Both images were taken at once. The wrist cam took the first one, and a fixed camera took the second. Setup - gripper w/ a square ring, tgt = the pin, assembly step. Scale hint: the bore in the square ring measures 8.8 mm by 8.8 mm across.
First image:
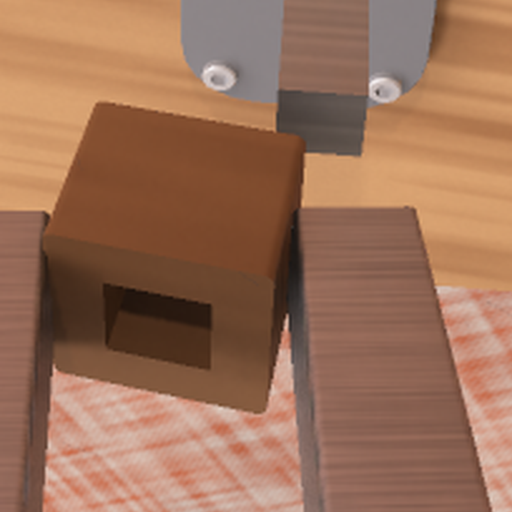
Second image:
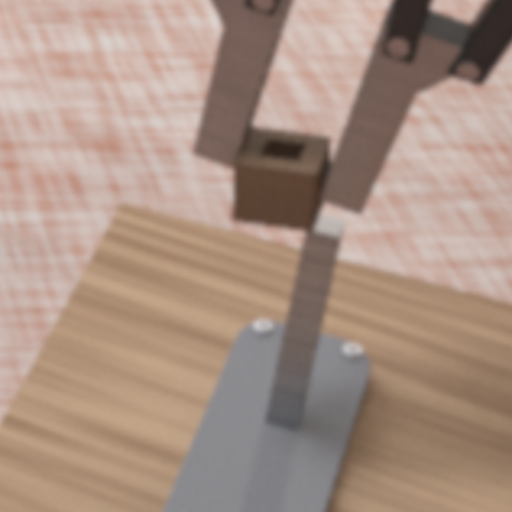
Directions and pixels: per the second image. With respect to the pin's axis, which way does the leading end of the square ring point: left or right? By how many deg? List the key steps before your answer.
Leading end at (280, 207)
10 mm back along its center line: (282, 168)
If it were straight, that would be at (288, 169)
The difference has a component of 6.0 px left
At about 4.57 px/mm, that's 6.0 / 4.57 = 1.3 mm
Its tail end leans asin(1.3 / 10) = 7° that way, so its leading end points right
=> right, 7 degrees
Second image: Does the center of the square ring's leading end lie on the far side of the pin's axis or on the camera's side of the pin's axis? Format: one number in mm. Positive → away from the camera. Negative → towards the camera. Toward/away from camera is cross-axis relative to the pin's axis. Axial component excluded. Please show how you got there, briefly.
The second image: leading end at (280, 207), pin at (325, 224)
The first image: leading end at (198, 188), pin at (320, 123)
Let g be the gap along the axis, d the offset away from the second image's camera, and s the offset to the right in the second image
s ≈ -10.6 mm
In the second image it looks 1.4 mm out along the axis: 0.86 g + 0.51 d + 0.01 s = 1.4
In the first image it looks 6.1 mm out along the axis: 0.73 g - 0.68 d - 0.04 s = 6.1
Solving: g = 4.1 mm, d = -4.0 mm
=> -4.0
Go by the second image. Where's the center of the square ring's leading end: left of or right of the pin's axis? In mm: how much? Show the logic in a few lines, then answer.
Leading end at (280, 207), pin at (325, 224)
Gap along the axis ≈ 4.1 mm
Pushed straight on, it lands at (277, 223)
Its miss has a component of 48.0 px left
Scale that way ≈ 4.51 px/mm
Offset = 48.0 / 4.51 = 10.6 mm
=> left, 10.6 mm
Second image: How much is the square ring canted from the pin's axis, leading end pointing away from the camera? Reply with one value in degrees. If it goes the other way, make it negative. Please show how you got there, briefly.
If it were straight, the square ring would be seen about 59° from end-on
It's seen about 61° from end-on
Its tail end leans 61 - 59 = 2° away from the camera, so its leading end points towards the camera
=> -2
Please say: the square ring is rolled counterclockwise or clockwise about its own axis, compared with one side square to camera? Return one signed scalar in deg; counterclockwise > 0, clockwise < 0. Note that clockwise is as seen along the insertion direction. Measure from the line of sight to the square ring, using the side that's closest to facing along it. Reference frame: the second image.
-10
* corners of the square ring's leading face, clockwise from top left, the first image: (94, 97), (307, 134), (296, 273), (101, 235)
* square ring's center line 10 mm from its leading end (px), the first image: (171, 280)
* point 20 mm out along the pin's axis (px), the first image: (313, 318)
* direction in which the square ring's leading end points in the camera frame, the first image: [0.22, -0.59, 0.77]
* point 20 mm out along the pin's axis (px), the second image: (342, 147)
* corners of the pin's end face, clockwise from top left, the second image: (312, 211), (345, 220), (339, 236), (305, 228)
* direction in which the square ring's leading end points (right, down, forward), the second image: [0.02, 0.87, 0.50]
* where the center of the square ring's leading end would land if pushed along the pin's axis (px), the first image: (203, 152)
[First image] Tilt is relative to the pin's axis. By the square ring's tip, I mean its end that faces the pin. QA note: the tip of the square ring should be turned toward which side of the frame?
Left
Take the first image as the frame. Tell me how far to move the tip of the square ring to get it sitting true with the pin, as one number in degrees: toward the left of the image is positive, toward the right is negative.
8°
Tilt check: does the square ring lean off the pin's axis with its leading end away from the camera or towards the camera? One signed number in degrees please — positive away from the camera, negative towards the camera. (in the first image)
0
